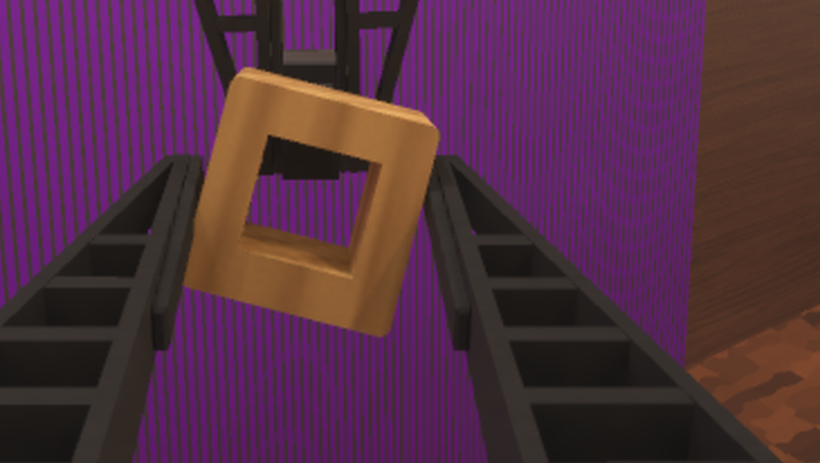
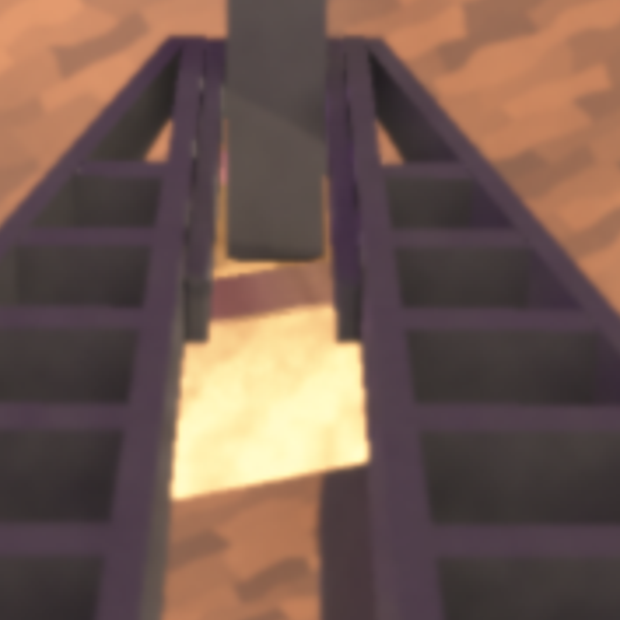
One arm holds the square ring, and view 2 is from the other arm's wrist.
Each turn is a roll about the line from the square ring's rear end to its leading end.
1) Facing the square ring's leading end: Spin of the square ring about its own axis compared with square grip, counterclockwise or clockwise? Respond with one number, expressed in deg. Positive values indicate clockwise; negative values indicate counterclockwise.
-14
